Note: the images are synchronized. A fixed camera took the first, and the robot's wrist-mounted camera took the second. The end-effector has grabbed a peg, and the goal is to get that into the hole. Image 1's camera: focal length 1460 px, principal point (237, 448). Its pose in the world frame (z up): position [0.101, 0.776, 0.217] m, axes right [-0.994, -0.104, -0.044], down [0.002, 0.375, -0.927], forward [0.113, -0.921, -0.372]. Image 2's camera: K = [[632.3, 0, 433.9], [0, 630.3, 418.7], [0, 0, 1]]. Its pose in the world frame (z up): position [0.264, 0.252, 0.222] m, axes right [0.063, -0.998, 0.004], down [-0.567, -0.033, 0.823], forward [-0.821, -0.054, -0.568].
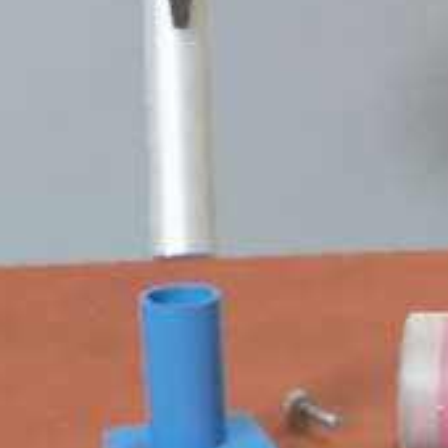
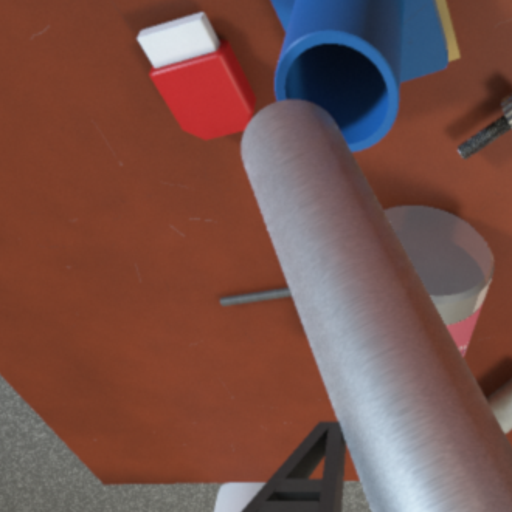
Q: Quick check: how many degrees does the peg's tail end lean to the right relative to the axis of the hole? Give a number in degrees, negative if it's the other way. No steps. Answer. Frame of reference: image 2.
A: 20
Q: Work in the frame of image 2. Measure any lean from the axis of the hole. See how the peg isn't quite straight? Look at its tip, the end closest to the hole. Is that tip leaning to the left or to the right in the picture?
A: Left
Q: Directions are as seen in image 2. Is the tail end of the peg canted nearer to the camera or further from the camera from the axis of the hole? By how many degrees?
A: nearer, 7 degrees
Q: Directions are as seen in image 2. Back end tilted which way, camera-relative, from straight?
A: Toward the camera.
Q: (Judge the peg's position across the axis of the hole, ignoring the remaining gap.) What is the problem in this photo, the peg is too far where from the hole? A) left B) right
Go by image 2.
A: A
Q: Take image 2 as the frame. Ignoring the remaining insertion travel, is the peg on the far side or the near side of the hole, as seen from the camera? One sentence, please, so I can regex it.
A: It is on the far side.
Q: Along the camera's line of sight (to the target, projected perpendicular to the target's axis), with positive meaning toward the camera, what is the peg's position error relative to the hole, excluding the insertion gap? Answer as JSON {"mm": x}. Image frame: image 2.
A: {"mm": -6.1}
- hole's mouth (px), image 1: (179, 295)
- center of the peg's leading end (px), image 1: (184, 256)
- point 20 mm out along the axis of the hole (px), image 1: (176, 241)
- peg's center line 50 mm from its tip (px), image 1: (180, 114)
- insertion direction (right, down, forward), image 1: [0.04, 0.93, 0.37]
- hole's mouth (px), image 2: (337, 97)
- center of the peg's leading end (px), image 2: (292, 150)
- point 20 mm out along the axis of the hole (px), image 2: (329, 145)
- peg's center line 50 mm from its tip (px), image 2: (357, 293)
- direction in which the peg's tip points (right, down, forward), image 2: [-0.36, -0.76, 0.53]
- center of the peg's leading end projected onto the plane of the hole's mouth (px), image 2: (301, 111)
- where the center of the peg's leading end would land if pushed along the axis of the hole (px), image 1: (187, 301)
